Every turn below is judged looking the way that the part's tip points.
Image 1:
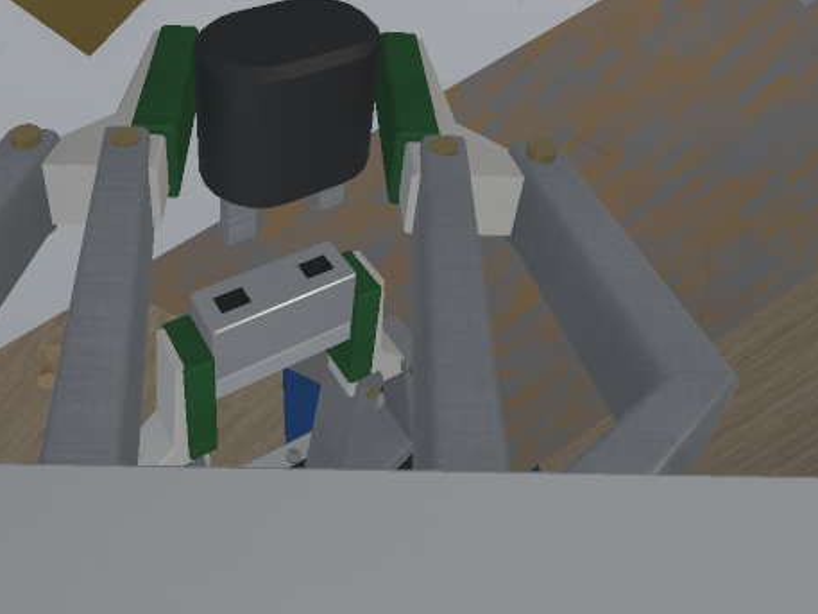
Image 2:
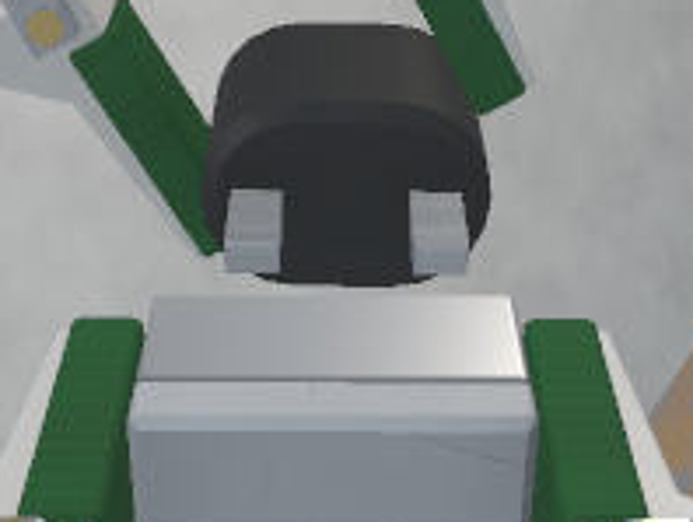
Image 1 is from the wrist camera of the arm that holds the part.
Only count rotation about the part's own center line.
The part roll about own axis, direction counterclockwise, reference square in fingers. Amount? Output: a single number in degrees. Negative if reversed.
30
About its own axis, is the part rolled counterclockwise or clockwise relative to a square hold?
counterclockwise
